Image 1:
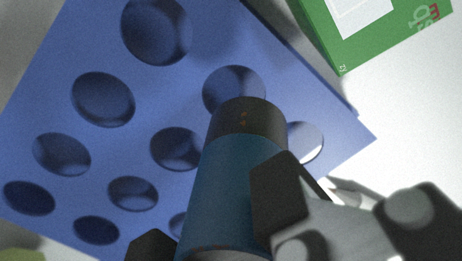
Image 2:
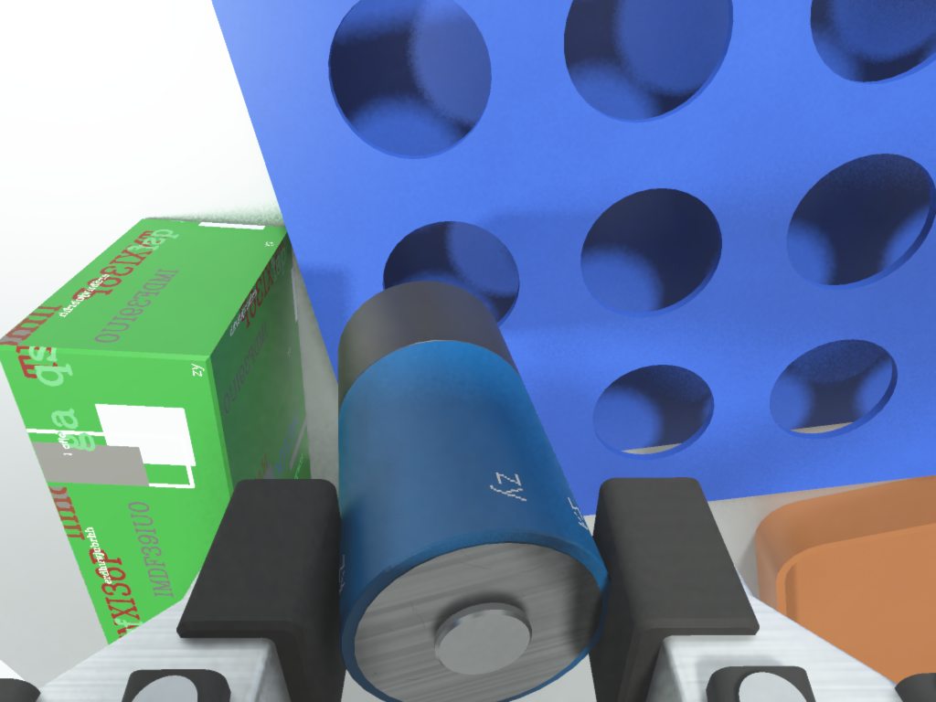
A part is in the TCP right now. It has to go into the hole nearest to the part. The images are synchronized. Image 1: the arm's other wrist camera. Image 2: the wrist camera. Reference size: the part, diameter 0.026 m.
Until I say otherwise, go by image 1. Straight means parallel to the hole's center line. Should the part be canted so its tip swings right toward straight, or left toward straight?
Left
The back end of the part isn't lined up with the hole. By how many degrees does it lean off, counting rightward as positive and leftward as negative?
-8°
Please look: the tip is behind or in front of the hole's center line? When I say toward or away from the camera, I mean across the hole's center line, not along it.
In front
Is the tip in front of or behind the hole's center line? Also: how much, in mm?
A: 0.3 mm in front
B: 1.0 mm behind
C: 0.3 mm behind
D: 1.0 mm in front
D
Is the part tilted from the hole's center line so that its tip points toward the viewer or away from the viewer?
Toward
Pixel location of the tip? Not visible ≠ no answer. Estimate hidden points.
(248, 127)
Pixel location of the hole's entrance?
(233, 95)
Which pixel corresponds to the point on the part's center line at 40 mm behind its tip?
(237, 235)
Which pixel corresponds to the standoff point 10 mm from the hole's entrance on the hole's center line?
(234, 106)
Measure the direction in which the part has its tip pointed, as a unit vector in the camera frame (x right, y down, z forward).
[0.11, -0.64, 0.76]
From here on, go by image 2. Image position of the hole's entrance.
(451, 285)
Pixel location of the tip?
(421, 354)
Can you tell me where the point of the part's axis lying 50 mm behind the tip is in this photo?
(481, 632)
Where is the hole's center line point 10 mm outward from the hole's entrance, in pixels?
(450, 310)
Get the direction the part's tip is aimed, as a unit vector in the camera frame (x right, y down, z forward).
[-0.18, -0.50, 0.85]
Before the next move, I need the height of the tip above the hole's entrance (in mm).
27.1 mm
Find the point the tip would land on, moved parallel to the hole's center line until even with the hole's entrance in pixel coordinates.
(429, 278)
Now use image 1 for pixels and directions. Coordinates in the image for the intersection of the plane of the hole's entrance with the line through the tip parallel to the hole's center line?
(244, 92)
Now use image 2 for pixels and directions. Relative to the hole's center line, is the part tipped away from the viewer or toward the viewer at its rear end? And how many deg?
Toward, 2°
